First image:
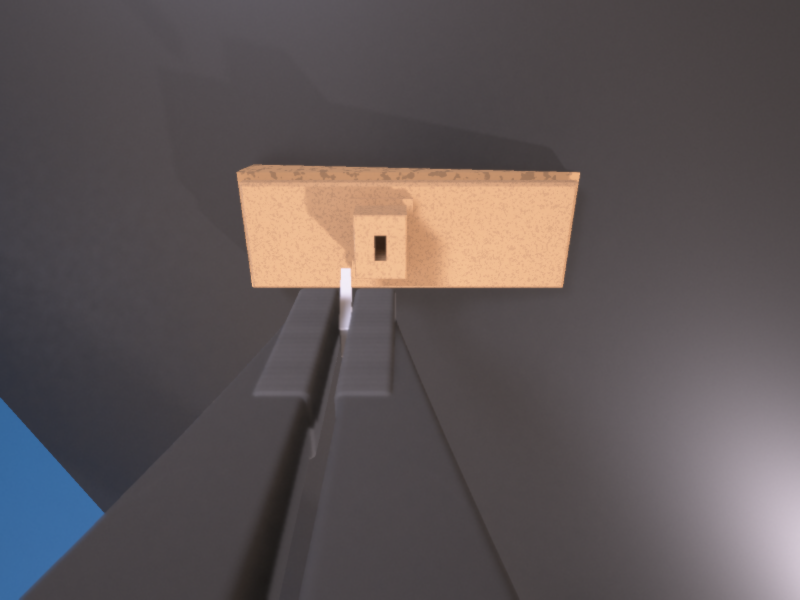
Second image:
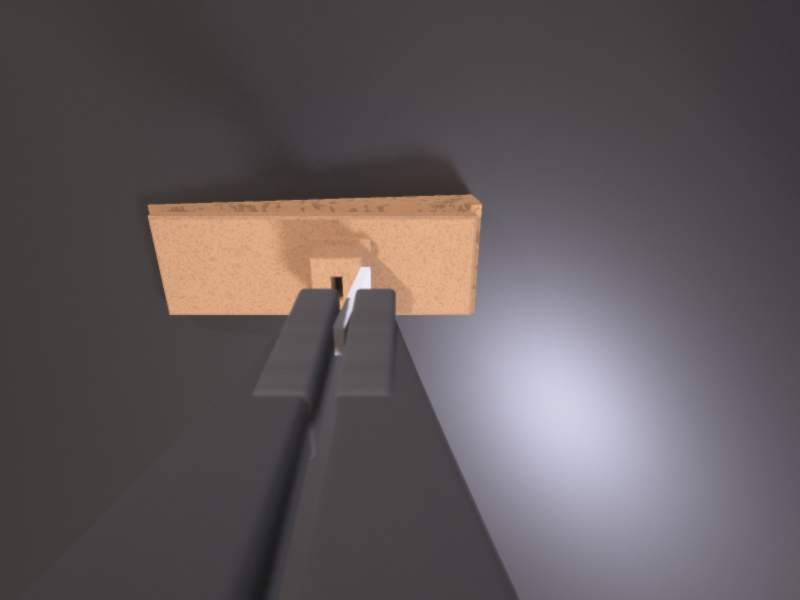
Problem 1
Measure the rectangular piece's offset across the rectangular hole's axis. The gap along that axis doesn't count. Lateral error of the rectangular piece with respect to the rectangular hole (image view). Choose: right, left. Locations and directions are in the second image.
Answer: Right
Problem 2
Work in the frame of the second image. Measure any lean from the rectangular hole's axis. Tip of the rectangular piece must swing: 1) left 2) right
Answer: 1
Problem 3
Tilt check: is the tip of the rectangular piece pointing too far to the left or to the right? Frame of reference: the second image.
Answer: right
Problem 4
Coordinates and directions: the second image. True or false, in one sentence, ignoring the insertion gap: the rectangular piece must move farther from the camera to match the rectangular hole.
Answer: True, it must move farther from the camera.
